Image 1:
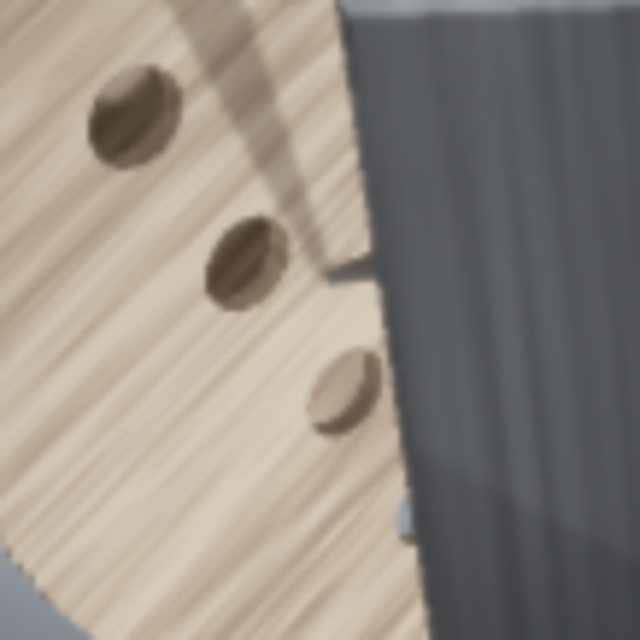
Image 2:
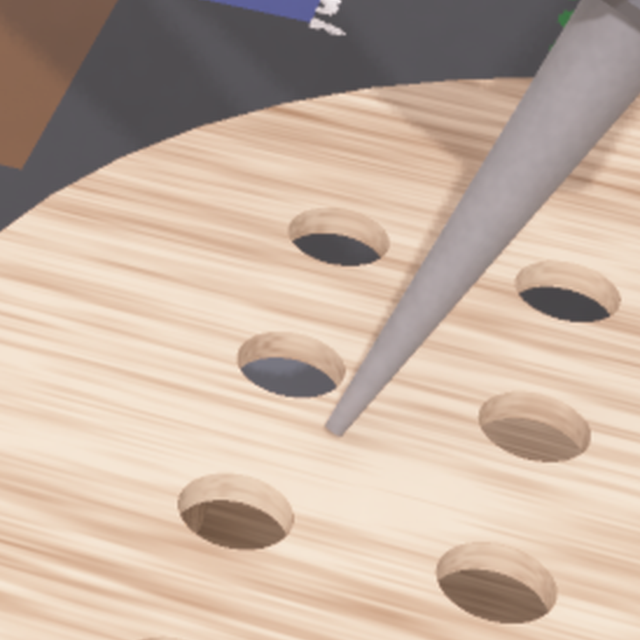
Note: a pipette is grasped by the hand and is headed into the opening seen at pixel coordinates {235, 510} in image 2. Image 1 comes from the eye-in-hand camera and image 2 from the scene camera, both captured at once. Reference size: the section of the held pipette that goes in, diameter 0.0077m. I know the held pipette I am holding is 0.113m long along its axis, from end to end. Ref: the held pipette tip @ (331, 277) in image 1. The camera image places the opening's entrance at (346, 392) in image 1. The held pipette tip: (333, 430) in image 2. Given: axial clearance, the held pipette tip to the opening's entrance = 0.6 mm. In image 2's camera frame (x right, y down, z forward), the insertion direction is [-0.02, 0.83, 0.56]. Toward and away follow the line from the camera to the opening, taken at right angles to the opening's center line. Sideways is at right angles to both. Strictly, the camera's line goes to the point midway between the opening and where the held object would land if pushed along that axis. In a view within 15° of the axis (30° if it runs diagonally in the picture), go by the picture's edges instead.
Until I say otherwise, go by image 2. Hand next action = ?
Swing the pipette's rear end 24° left and 23° toward the camera, pivoting on its leading end. Move the pipette 5.9 mm left and 10.9 mm toward the camera. Then push it straight in.
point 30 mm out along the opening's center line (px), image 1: (580, 545)
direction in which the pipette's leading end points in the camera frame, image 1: [-0.71, 0.21, 0.67]
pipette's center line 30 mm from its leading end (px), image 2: (568, 107)
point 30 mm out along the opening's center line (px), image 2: (294, 174)
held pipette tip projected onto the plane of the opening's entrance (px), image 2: (332, 435)
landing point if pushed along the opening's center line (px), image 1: (327, 275)
